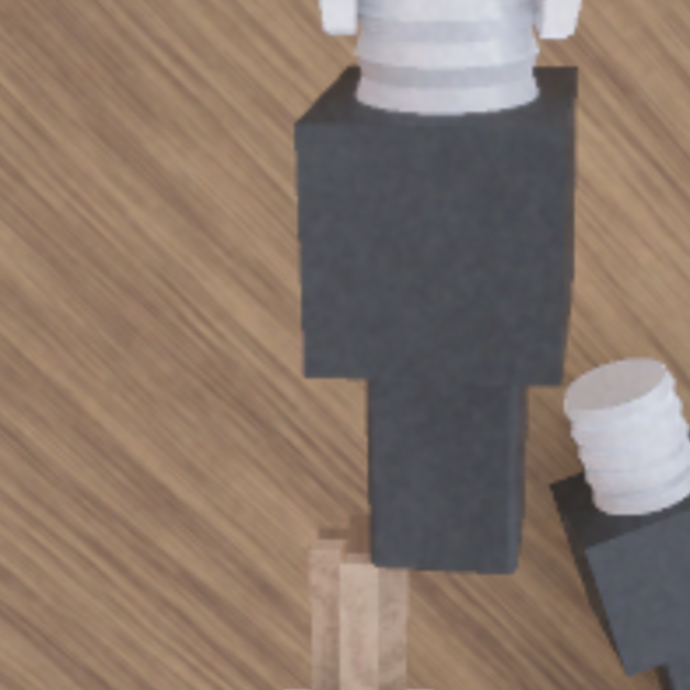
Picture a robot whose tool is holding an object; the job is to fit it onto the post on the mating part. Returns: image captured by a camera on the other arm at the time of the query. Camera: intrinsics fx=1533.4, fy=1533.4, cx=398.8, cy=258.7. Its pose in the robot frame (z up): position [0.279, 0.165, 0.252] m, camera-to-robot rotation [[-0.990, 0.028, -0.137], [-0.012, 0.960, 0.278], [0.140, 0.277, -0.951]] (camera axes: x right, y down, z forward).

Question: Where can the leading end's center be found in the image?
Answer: (450, 537)
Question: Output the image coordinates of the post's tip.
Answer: (359, 533)
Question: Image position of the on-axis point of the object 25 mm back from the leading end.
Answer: (448, 292)
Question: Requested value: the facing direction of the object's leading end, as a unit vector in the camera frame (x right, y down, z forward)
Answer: [0.02, 0.95, 0.31]
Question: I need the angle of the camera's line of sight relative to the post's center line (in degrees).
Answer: 62
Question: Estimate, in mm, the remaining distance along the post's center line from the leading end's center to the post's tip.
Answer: 1.0 mm
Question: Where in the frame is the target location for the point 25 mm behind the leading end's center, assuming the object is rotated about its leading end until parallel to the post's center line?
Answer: (457, 292)
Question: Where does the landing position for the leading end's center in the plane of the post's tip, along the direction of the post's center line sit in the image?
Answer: (449, 547)
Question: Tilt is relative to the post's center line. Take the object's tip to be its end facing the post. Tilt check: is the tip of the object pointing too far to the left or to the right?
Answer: right
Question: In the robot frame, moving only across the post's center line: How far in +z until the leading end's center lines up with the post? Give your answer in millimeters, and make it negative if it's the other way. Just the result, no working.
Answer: -3.7
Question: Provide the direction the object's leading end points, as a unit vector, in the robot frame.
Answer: [-0.03, 1.00, -0.03]
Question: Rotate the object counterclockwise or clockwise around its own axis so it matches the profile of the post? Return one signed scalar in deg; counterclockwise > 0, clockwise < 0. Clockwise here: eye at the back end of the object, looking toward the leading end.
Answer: +9
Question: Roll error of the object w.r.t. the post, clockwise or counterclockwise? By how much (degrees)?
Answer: 9° clockwise
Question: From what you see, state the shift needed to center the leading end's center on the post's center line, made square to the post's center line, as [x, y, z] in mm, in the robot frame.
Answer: [8.3, -0.1, -3.7]
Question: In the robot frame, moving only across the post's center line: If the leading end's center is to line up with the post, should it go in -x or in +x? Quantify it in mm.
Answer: 8.3 mm +x
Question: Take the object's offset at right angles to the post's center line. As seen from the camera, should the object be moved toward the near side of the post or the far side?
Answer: far
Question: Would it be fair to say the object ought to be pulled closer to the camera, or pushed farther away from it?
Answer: pushed
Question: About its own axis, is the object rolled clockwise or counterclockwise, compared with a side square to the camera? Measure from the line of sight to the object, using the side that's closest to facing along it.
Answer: Clockwise
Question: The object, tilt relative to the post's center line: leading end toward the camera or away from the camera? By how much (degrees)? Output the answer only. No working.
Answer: 0°
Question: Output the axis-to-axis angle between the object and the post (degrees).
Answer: 2
